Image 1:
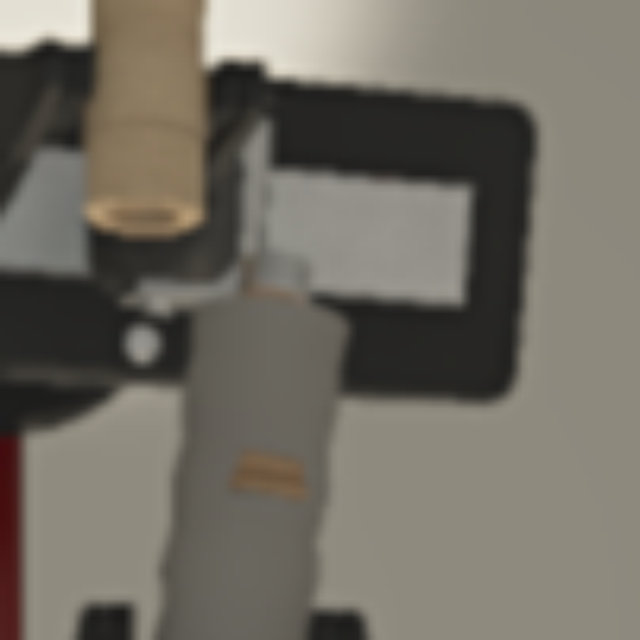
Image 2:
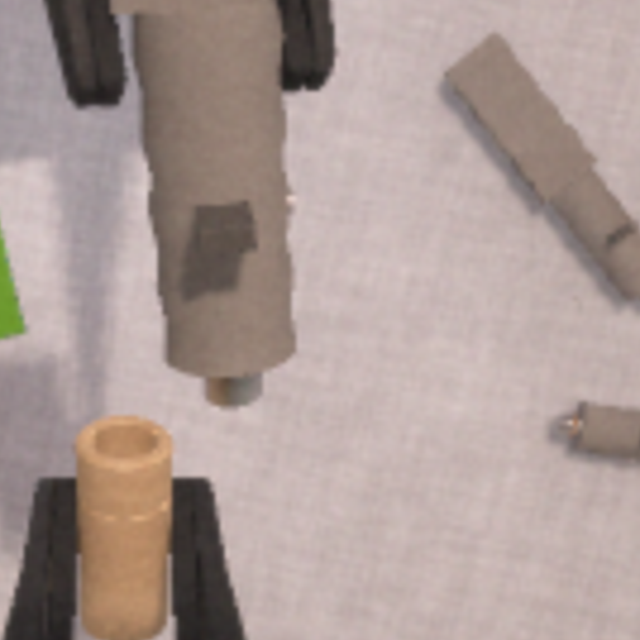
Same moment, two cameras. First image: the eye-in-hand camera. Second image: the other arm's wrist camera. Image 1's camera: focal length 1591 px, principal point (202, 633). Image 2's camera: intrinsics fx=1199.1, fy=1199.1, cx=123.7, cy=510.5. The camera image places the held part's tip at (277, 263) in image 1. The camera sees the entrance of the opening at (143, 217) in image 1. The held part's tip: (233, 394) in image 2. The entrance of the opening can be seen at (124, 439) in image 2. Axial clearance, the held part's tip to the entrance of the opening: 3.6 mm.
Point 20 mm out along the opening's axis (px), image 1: (137, 456)
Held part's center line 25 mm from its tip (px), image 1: (241, 558)
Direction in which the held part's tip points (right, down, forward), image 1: [0.12, -0.99, 0.12]
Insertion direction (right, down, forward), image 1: [0.03, -1.00, 0.02]
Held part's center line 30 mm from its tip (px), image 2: (209, 85)
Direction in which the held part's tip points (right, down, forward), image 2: [0.12, 0.85, 0.52]
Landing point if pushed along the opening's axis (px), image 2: (231, 425)
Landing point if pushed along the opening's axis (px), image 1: (278, 220)
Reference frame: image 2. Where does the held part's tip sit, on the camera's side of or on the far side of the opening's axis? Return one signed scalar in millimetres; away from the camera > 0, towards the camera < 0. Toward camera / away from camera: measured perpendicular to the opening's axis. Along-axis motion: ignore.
3.1
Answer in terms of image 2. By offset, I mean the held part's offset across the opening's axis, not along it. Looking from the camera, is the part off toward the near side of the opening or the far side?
Far side
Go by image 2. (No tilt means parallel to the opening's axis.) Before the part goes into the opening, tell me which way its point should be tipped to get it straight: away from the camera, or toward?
Away
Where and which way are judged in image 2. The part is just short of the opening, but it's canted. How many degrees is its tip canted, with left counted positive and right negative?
-7°
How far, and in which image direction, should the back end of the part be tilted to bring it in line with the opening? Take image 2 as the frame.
7° to the right
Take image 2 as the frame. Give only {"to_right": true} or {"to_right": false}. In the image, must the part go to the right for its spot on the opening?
{"to_right": false}
